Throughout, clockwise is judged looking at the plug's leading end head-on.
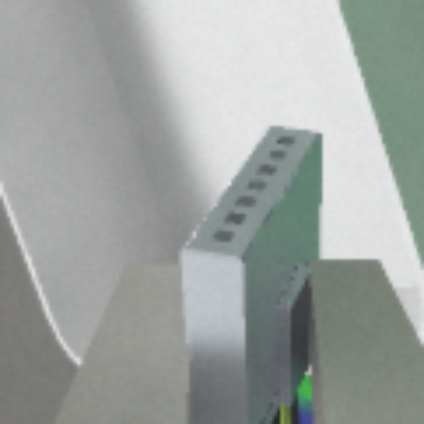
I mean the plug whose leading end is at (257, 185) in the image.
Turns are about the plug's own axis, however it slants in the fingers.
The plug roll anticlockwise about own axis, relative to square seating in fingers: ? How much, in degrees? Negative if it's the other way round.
-19.6

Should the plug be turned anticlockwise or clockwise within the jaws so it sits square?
Anticlockwise
